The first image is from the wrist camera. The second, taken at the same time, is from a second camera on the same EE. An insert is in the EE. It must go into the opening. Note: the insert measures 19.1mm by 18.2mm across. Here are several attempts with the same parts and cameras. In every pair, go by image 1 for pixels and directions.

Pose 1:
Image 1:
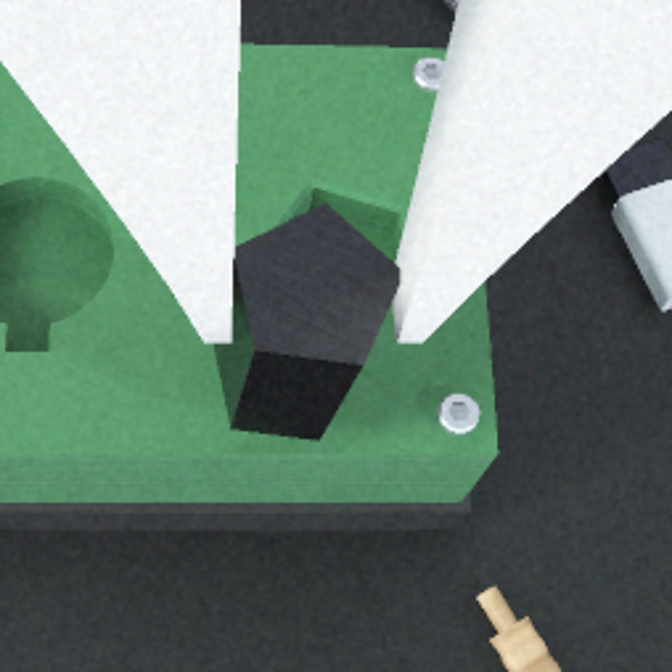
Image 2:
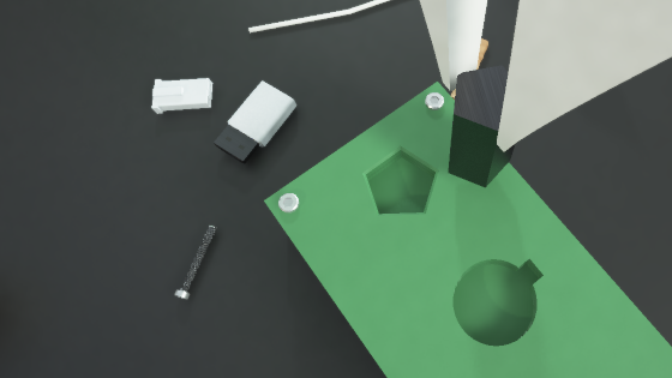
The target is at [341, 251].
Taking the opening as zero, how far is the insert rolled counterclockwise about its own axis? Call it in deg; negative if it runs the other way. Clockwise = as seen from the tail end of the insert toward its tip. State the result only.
-25
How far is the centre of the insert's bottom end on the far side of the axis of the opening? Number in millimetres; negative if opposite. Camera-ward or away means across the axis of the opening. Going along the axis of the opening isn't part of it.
-23.2
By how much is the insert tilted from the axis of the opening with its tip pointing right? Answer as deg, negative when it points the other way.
-3
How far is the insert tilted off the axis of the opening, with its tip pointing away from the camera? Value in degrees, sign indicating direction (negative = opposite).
+3
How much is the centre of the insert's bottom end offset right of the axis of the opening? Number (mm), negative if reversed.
-4.3
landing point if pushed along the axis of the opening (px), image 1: [278, 392]
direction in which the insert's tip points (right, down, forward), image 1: [-0.07, 0.28, 0.96]

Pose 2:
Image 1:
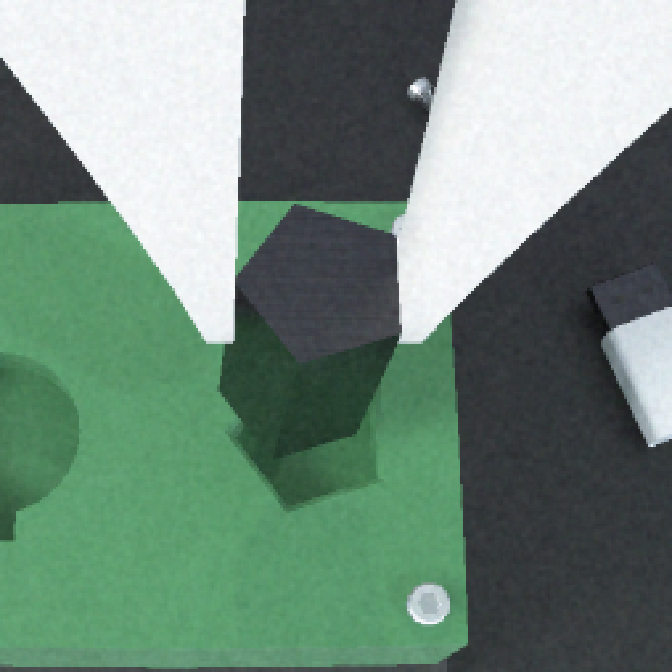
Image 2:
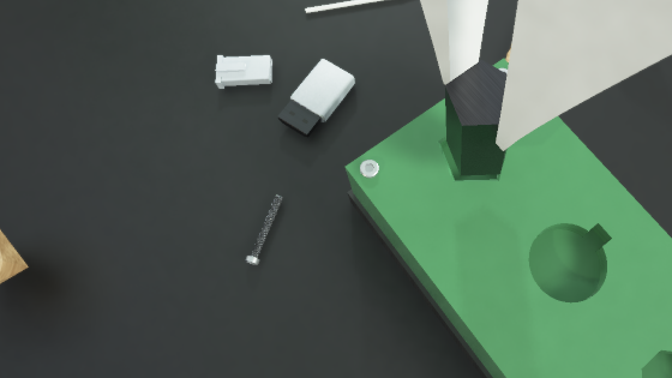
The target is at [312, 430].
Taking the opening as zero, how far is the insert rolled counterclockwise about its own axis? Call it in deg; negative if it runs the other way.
0
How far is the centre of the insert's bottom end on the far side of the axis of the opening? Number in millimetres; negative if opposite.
+1.4
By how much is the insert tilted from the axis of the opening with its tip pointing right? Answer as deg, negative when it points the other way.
-2
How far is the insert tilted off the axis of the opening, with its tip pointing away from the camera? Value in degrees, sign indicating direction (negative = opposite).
-3
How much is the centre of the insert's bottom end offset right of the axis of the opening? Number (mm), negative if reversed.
-3.5
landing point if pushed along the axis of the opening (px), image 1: [289, 416]
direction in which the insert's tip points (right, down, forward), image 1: [-0.05, 0.35, 0.94]

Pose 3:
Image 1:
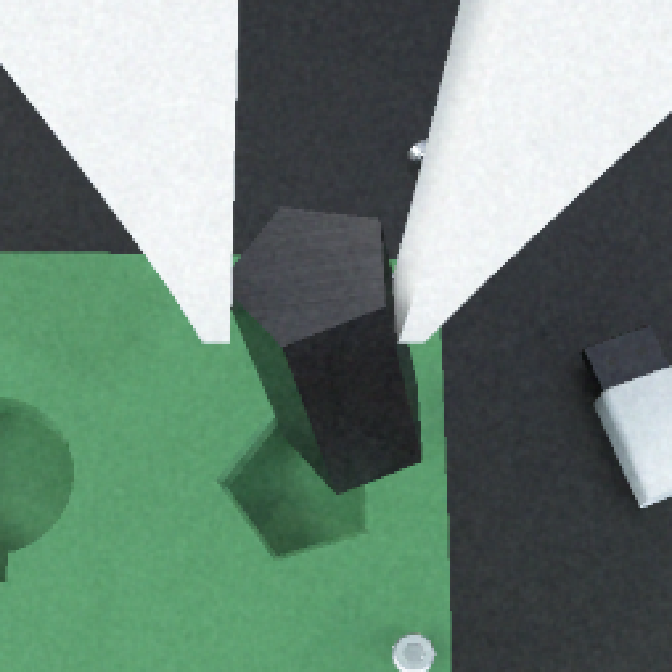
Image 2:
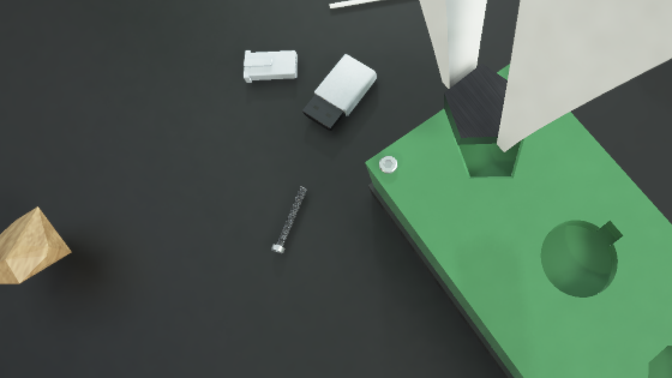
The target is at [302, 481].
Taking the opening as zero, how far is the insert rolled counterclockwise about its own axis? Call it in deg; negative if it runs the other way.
+1
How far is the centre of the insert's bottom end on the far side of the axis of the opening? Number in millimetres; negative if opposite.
+3.6
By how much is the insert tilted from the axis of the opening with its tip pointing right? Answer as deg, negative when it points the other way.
+16
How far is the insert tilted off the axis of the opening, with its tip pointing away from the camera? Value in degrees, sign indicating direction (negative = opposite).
-7
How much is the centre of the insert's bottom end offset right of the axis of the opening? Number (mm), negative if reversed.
+5.6
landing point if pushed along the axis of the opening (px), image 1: [346, 468]
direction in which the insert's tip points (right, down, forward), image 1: [0.23, 0.52, 0.82]

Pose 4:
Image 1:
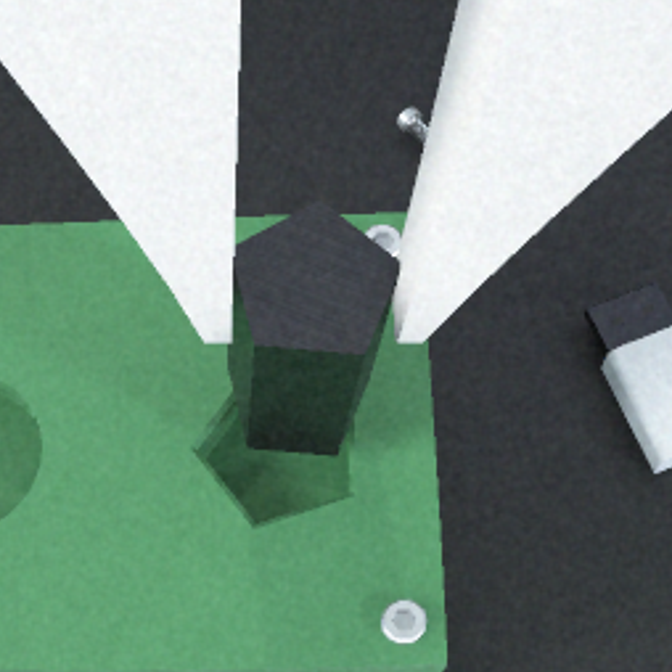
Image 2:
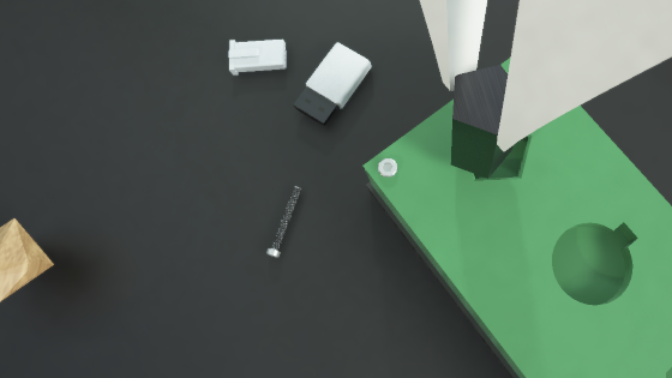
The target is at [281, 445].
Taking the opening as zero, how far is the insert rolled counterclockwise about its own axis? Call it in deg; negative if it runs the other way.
-24
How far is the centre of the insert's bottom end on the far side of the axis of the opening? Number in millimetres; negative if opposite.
+5.2
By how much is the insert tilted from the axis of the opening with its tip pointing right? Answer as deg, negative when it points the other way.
-3
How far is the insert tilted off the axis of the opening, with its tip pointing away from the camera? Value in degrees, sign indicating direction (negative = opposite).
+2
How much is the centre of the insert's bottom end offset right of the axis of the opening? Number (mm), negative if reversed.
+2.2
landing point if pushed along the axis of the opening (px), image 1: [296, 409]
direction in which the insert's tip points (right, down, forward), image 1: [-0.01, 0.36, 0.93]

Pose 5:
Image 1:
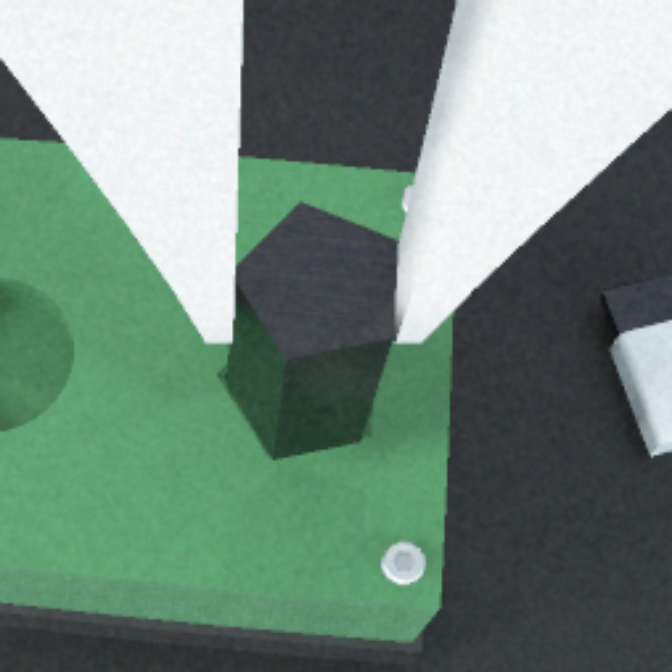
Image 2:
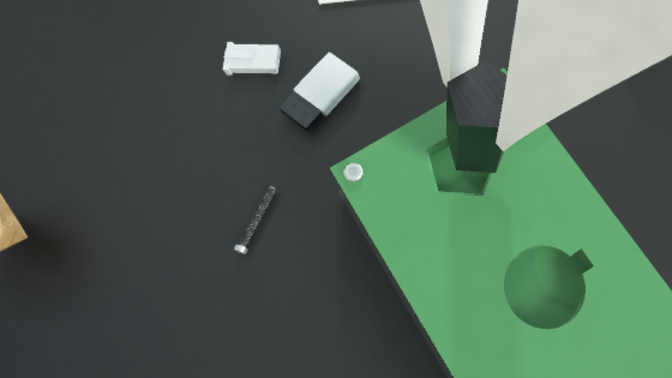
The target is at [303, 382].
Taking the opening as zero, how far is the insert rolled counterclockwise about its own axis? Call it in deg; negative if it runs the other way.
0
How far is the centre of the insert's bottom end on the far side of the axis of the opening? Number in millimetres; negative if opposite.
-5.2
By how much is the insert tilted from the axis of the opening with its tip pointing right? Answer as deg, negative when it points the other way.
0
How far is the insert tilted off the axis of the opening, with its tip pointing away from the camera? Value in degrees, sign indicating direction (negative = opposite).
0
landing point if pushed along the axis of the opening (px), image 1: [299, 417]
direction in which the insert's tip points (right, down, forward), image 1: [-0.01, 0.36, 0.93]

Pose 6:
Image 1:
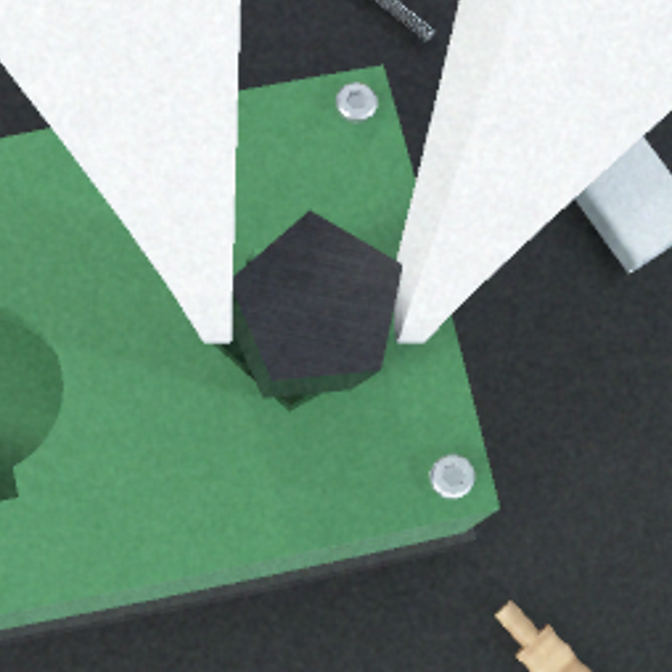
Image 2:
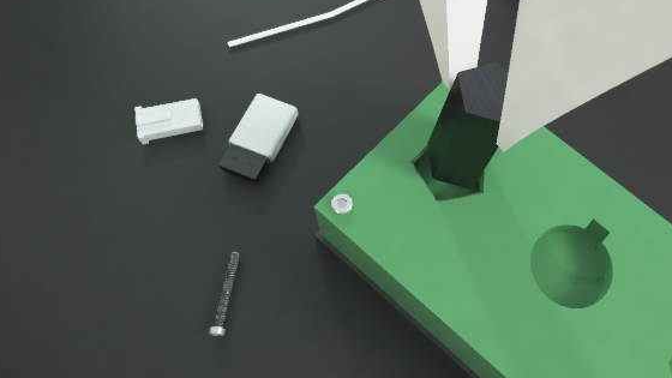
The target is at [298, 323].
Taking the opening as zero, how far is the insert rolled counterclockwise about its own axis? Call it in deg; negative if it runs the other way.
-25
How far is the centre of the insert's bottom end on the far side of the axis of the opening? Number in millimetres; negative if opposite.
-1.9
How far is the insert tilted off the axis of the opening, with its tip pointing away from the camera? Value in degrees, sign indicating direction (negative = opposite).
+9
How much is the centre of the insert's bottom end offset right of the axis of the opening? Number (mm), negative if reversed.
+0.6
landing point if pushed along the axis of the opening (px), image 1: [300, 337]
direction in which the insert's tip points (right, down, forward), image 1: [0.00, 0.07, 1.00]
